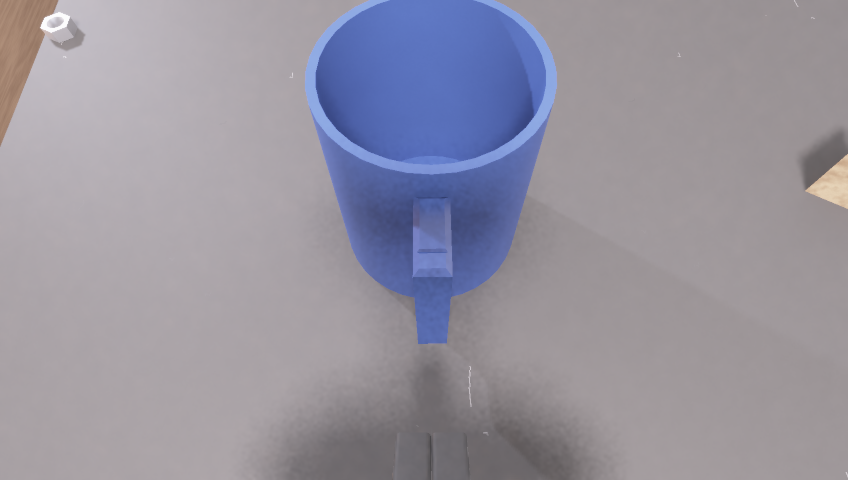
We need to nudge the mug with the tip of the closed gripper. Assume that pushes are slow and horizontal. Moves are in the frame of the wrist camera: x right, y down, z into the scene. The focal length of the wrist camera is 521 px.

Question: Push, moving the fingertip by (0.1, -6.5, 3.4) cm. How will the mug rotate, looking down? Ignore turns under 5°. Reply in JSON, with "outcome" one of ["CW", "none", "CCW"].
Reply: {"outcome": "none"}

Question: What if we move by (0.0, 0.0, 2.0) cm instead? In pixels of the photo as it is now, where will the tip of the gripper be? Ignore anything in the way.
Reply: (430, 424)

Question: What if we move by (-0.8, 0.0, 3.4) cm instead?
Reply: (406, 410)

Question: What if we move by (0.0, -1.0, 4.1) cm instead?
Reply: (429, 376)

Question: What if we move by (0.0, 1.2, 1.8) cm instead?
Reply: (430, 466)
